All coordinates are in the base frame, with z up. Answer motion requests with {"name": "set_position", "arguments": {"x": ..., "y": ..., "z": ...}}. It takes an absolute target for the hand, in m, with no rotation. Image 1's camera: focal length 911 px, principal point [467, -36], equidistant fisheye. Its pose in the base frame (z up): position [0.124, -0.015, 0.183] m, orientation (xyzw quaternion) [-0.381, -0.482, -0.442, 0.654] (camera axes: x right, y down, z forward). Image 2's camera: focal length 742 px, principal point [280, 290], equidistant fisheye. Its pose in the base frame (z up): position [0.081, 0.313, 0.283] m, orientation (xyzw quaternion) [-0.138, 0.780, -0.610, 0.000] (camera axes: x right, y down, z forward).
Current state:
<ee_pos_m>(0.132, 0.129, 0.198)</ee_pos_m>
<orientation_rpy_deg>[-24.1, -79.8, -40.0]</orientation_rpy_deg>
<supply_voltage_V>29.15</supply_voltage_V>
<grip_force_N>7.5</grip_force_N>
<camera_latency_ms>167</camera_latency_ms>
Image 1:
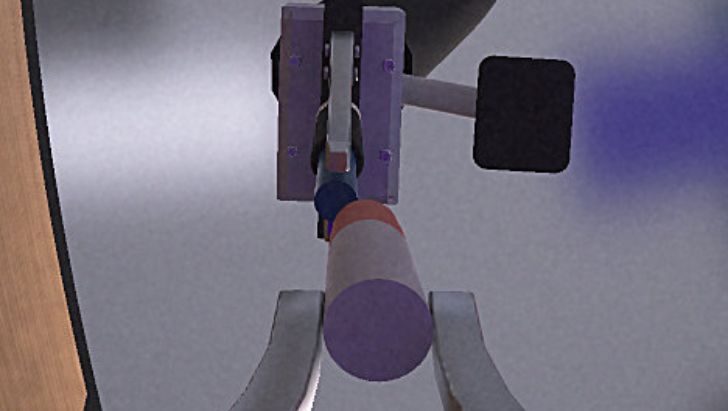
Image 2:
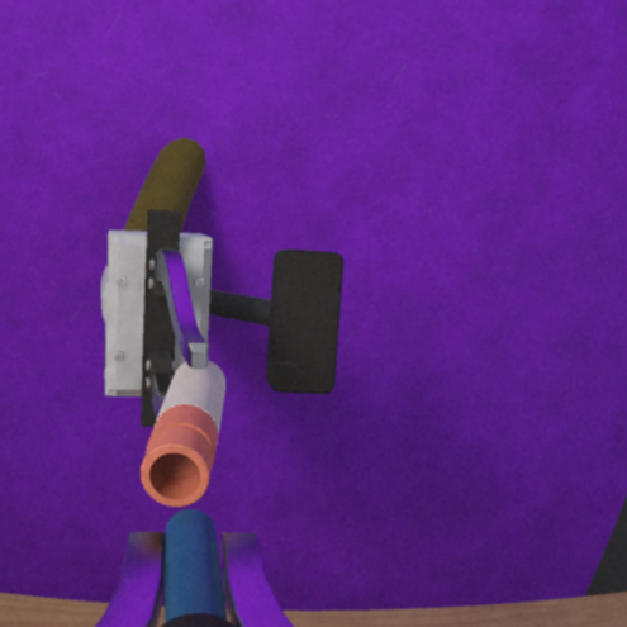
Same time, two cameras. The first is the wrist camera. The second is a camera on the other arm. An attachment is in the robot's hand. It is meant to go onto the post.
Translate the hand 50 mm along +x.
{"name": "set_position", "arguments": {"x": 0.182, "y": 0.129, "z": 0.198}}
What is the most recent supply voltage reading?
29.15 V
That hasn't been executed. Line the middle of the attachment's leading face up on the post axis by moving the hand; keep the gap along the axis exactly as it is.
{"name": "set_position", "arguments": {"x": 0.128, "y": 0.128, "z": 0.192}}
